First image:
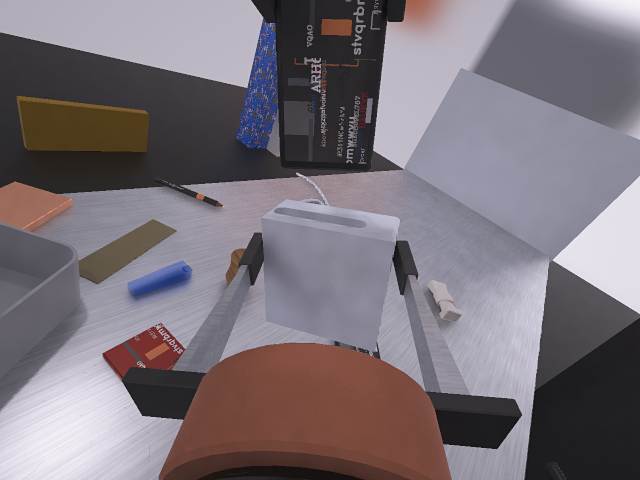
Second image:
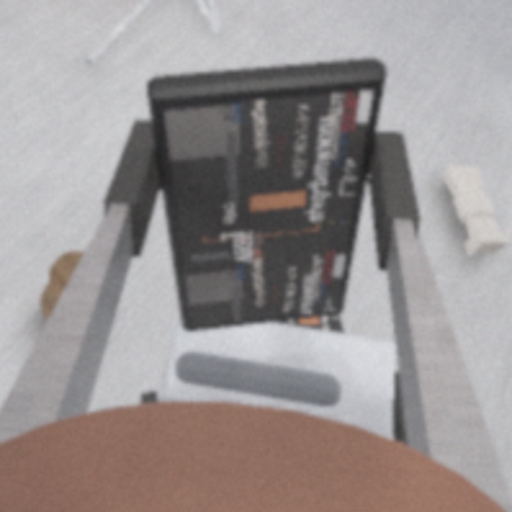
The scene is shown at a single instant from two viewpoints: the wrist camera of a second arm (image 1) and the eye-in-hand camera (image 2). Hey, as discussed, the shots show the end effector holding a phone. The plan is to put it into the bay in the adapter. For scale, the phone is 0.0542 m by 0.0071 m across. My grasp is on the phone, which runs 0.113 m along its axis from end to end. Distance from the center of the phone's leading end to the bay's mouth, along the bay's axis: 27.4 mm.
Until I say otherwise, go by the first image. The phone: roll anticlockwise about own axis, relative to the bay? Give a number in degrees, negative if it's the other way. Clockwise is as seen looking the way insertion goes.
+16
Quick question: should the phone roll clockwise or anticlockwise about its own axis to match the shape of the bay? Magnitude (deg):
clockwise, 16°
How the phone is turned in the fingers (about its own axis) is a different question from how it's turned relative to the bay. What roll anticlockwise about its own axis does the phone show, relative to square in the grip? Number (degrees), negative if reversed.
+11
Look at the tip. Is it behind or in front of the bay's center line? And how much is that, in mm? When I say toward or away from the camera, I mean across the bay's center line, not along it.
behind, 9 mm
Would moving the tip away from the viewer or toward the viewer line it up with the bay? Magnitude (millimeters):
toward, 9 mm
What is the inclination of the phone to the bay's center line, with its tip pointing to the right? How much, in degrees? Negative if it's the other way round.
+1
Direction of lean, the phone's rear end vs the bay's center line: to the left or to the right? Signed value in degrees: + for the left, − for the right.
+1
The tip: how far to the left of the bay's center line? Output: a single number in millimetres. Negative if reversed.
-2
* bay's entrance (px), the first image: [318, 216]
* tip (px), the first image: [325, 169]
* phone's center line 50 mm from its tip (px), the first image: [329, 73]
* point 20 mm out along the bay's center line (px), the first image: [320, 185]
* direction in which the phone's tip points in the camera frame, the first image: [-0.03, 0.88, 0.47]
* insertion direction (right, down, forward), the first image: [-0.05, 0.89, 0.45]
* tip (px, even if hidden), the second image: [263, 316]
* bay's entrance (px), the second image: [257, 378]
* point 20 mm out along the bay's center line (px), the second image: [259, 352]
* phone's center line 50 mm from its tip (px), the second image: [264, 231]
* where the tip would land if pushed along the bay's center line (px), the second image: [261, 353]
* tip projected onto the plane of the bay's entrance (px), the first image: [323, 211]
